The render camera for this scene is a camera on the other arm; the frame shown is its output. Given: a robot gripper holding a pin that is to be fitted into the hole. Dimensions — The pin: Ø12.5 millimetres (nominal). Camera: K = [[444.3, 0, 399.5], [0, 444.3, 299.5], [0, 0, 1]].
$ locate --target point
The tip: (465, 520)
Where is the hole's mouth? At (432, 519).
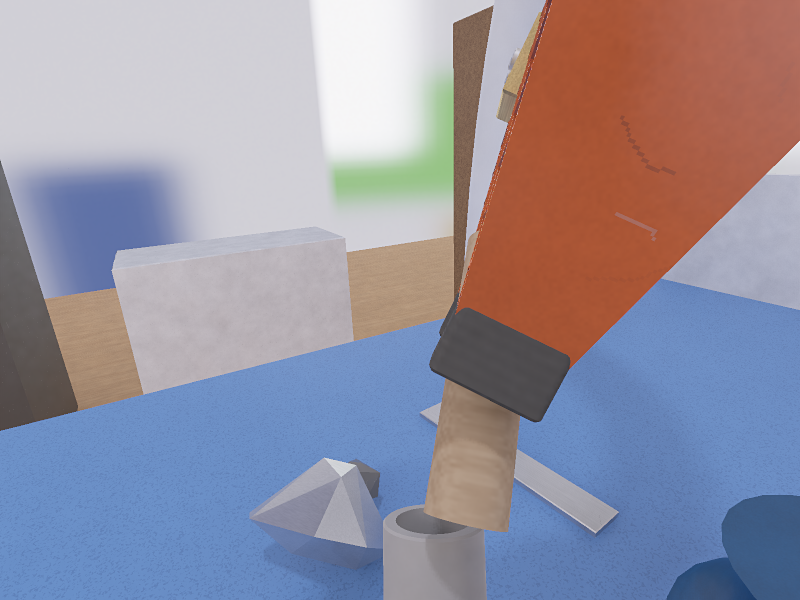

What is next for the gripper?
Tilt the pin's tail end 11 degrees left and 14 degrees closer to the camera, pivoting on its tip. Shift the pin 5.2 mm left and 14.5 mm farther from the camera. Then push it straight in.

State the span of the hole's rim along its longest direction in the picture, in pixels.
75

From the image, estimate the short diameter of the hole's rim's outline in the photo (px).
27

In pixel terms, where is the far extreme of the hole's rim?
(433, 507)

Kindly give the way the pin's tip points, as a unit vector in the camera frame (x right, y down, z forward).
[-0.20, 0.92, -0.33]

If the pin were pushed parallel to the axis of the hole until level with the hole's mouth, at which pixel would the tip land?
(466, 555)

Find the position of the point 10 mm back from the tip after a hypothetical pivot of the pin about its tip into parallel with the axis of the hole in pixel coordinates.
(462, 451)
